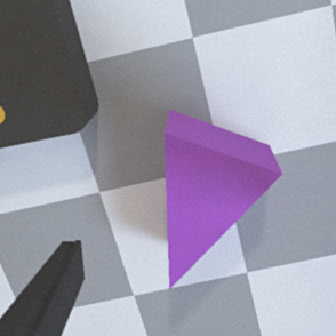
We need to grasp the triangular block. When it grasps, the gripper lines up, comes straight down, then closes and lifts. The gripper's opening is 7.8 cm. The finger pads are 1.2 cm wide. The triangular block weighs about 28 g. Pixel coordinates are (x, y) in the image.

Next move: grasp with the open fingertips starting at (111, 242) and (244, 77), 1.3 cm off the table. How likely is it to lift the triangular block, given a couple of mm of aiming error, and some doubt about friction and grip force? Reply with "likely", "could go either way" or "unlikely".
could go either way
